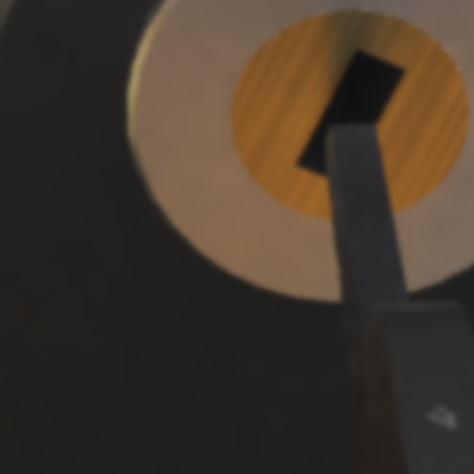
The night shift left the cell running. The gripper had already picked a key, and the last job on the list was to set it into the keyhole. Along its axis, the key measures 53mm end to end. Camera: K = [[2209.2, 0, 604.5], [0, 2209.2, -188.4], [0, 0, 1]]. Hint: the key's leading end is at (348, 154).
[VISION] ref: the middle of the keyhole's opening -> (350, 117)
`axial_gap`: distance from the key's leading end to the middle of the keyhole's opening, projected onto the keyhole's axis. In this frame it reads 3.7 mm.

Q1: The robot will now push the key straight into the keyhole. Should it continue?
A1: No. Swing the key's back end 5° left and 2° towards the camera, pivoting on its tip. Turn it 25° clockwise, as seen from its back end. Then slide it straight in.

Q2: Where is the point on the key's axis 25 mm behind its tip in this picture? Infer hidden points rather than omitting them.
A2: (397, 451)

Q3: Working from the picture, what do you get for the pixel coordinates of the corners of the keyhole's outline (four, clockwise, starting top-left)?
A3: (356, 47), (407, 68), (344, 185), (294, 165)

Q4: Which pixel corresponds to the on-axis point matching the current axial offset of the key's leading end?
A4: (350, 149)

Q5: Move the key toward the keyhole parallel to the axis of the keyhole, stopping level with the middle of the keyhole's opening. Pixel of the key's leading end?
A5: (347, 121)
